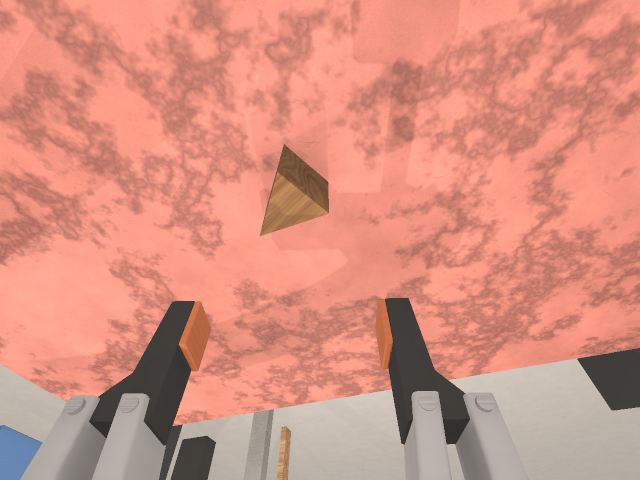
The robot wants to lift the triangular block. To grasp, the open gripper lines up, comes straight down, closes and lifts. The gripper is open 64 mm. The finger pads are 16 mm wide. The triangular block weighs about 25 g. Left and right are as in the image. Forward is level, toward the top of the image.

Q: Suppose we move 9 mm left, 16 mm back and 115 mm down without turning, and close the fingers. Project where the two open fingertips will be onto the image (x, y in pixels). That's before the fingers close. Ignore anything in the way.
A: [245, 194] and [339, 192]

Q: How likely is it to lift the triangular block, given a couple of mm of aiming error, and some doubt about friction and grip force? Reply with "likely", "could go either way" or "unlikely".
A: likely

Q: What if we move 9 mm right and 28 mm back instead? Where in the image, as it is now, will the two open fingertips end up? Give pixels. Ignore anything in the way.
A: [242, 356] and [391, 355]

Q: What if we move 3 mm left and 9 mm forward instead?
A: [192, 299] and [370, 297]
